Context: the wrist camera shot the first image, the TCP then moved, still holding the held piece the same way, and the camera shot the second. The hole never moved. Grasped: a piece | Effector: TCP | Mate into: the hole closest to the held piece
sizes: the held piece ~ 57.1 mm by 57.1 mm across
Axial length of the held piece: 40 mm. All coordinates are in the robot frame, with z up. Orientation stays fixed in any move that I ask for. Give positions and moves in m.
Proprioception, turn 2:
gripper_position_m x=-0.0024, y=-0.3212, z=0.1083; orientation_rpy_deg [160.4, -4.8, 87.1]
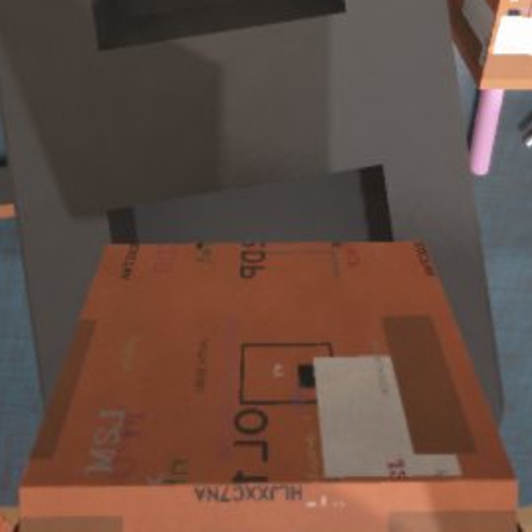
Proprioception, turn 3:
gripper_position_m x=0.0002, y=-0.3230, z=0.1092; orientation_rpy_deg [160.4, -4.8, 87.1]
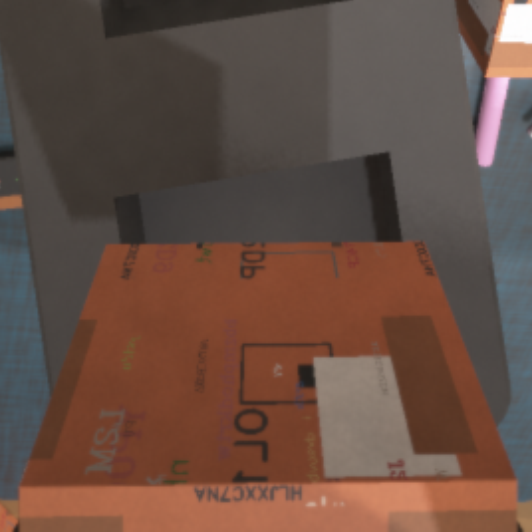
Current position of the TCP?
x=0.0002, y=-0.3230, z=0.1092
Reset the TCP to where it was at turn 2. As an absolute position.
x=-0.0024, y=-0.3212, z=0.1083
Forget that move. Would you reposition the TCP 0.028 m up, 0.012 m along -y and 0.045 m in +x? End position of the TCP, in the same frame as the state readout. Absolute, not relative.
x=0.0452, y=-0.3350, z=0.1372
